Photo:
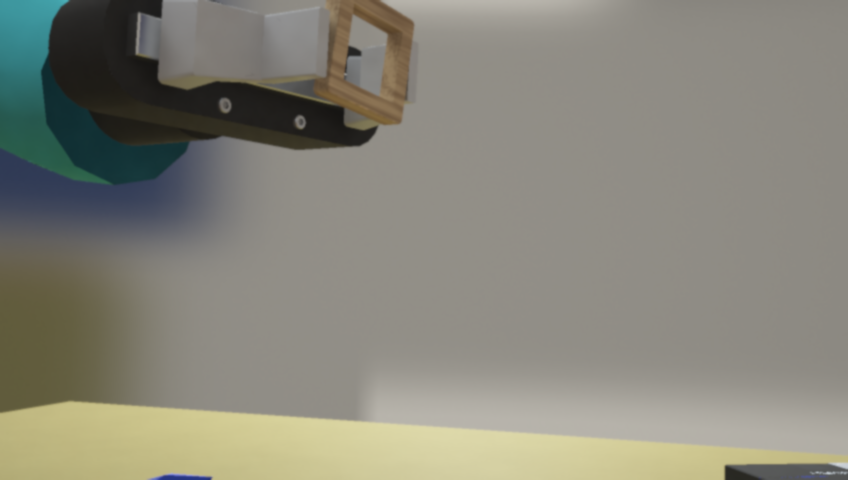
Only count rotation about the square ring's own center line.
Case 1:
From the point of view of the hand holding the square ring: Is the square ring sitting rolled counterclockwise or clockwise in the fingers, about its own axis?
counterclockwise
